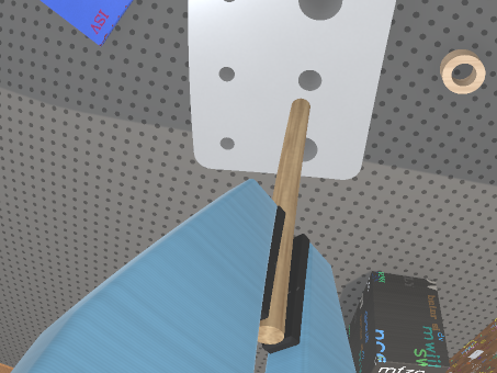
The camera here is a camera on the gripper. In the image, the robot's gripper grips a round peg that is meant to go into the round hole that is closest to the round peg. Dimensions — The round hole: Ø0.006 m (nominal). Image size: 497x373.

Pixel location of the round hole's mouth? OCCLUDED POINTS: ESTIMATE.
[309, 80]

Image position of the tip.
[300, 106]

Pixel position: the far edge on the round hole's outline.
[307, 90]

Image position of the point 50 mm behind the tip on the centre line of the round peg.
[275, 267]

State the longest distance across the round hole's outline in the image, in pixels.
24 px

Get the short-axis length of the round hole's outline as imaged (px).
21 px

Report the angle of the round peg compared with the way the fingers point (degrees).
2.1°

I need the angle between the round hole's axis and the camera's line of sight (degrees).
25.0°

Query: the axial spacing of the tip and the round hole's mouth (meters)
0.0129 m

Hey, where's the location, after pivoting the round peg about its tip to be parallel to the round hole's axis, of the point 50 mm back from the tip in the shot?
[274, 267]

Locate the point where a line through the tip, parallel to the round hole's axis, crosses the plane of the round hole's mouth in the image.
[305, 83]

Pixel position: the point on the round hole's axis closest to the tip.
[305, 103]

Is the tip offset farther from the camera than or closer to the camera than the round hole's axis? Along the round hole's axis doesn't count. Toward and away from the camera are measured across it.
farther

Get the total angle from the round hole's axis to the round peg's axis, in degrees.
0.1°
